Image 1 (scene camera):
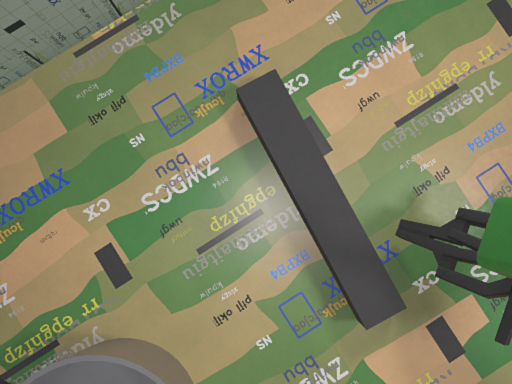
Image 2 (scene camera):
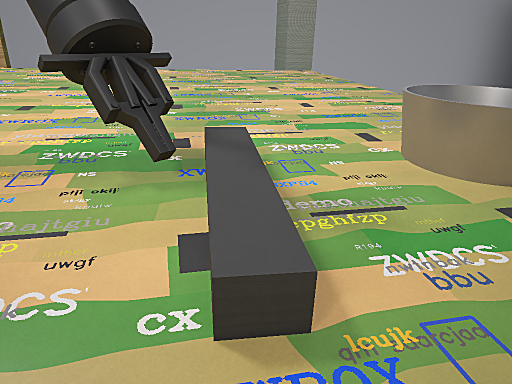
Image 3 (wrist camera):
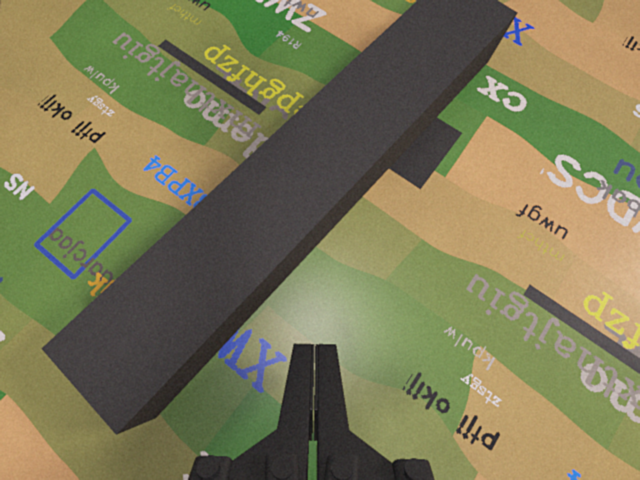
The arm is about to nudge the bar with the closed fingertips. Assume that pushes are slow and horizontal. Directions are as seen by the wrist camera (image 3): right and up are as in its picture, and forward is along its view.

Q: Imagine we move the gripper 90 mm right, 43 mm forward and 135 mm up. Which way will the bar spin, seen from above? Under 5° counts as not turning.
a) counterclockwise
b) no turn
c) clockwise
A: b

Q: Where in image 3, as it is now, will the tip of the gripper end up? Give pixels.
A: (524, 11)
